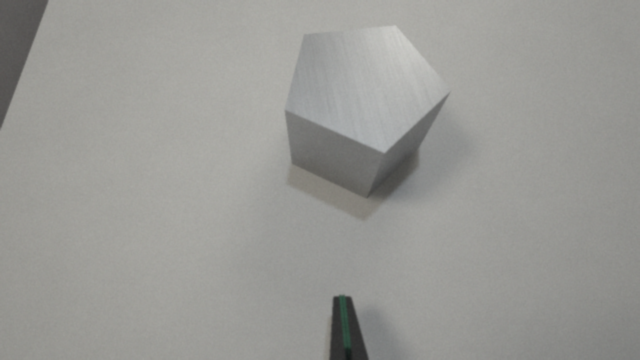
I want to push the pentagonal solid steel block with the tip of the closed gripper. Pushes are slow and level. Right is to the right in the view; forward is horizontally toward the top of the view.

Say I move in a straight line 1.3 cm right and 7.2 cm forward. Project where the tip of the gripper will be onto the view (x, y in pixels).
[363, 138]

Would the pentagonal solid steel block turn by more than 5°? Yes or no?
Yes
